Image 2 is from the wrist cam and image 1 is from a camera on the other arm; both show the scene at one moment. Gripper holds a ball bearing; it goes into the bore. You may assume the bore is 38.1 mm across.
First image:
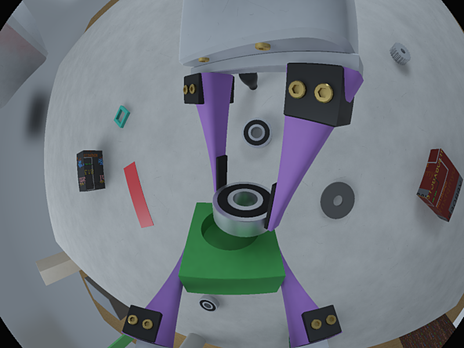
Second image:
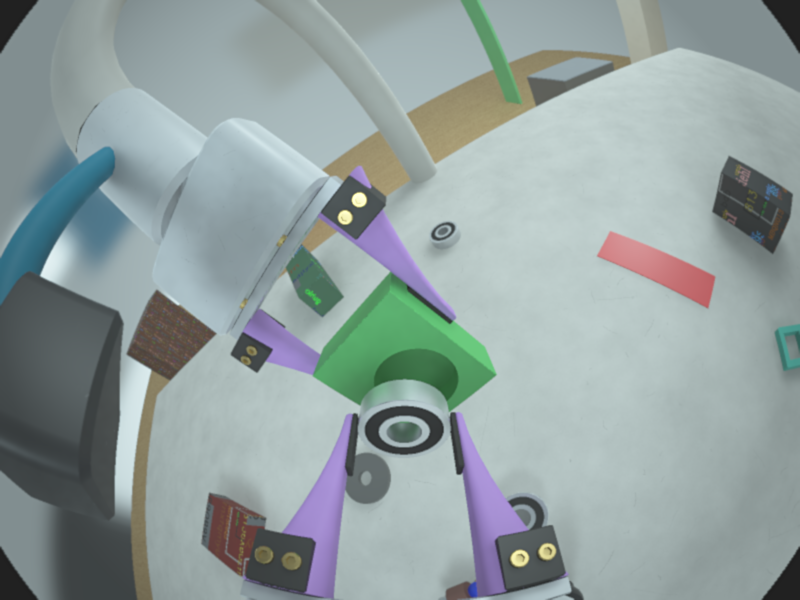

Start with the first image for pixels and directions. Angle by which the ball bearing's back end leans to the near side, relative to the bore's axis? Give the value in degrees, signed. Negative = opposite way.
0
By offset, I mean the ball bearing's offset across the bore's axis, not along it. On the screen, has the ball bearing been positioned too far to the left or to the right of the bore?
It has been positioned too far to the right.
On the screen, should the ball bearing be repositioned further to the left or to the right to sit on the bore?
It should be repositioned further to the left.
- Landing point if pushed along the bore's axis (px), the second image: [403, 394]
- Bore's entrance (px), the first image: [230, 226]
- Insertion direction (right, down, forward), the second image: [0.00, -0.42, 0.91]
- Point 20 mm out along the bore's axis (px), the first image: [229, 203]
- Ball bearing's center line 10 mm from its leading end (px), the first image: [245, 200]
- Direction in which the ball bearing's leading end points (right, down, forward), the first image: [0.00, 0.88, 0.48]
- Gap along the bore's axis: 11.5 mm
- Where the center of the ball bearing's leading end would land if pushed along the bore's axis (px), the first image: [243, 226]
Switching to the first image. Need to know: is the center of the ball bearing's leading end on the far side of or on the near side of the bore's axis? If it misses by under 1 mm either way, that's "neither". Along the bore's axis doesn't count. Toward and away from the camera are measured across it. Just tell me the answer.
neither
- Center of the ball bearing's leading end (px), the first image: [244, 213]
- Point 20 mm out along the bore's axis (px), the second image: [418, 416]
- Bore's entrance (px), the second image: [416, 383]
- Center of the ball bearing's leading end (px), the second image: [404, 412]
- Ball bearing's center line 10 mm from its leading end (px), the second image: [404, 429]
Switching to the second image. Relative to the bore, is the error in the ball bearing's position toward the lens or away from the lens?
Away from the lens
